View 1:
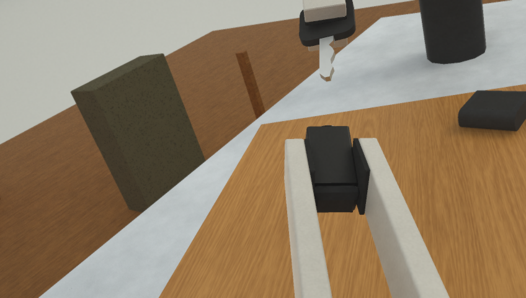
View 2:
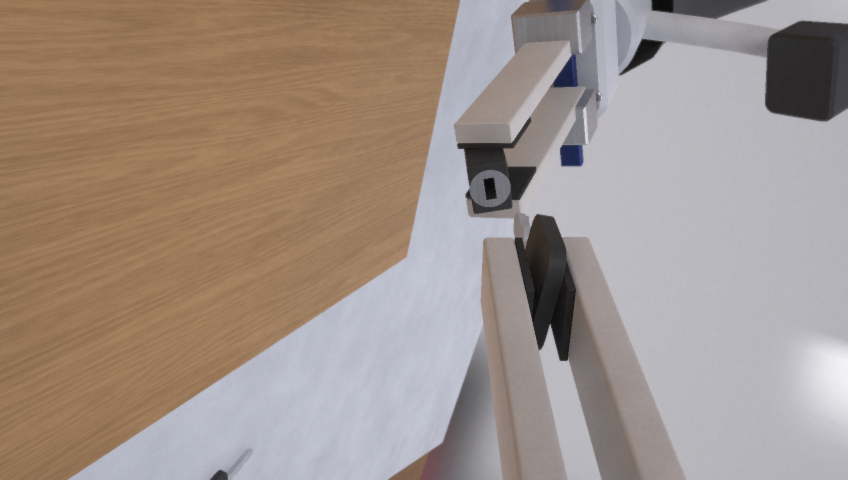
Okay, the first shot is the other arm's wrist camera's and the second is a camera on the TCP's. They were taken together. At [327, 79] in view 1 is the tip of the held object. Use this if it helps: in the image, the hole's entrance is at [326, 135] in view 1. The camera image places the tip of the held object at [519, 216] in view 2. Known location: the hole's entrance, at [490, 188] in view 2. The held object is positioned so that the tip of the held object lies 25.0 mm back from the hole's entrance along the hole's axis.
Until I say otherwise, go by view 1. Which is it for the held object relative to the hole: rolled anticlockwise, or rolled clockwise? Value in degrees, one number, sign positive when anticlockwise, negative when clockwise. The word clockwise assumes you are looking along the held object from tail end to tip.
-20
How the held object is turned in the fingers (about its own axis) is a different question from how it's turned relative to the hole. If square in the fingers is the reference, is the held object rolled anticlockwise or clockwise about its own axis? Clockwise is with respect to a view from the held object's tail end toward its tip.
clockwise
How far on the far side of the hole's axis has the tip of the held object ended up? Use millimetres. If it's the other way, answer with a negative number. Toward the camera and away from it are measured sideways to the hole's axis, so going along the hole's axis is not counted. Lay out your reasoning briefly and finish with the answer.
View 1: tip at [327, 79], hole at [326, 135]
View 2: tip at [519, 216], hole at [490, 188]
Let g be the gap along the axis, d the offset away from view 1's camera, and s the offset to the right in view 1
s ≈ 3.6 mm
In view 1 it looks 23.2 mm out along the axis: 0.78 g - 0.62 d + 0.01 s = 23.2
In view 2 it looks 6.5 mm across the axis (right is positive): -0.97 d + 0.23 s = 6.5
Solving: g = 25.0 mm, d = -5.8 mm
Answer: -5.8
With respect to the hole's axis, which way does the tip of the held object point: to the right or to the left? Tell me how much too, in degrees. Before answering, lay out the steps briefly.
Tip at [327, 79]
30 mm back along its center line: [327, 32]
If it were straight, that would be at [321, 32]
The difference has a component of 5.6 px to the right
At about 2.23 px/mm, that's 5.6 / 2.23 = 2.5 mm
Its tail end leans asin(2.5 / 30) = 5° that way, so its tip points to the left
Answer: left, 5 degrees
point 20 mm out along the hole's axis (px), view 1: [321, 98]
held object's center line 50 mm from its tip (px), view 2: [545, 307]
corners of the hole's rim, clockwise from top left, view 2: [483, 178], [493, 177], [496, 198], [486, 200]
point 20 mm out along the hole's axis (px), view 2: [495, 219]
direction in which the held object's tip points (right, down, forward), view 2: [0.01, -0.42, 0.91]
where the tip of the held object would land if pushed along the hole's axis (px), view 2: [509, 178]
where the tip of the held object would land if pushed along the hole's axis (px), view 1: [334, 125]
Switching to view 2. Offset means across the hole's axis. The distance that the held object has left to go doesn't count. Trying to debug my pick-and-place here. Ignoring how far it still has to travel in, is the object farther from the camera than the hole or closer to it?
Closer
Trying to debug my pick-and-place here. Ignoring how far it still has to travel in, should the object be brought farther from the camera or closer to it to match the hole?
Farther
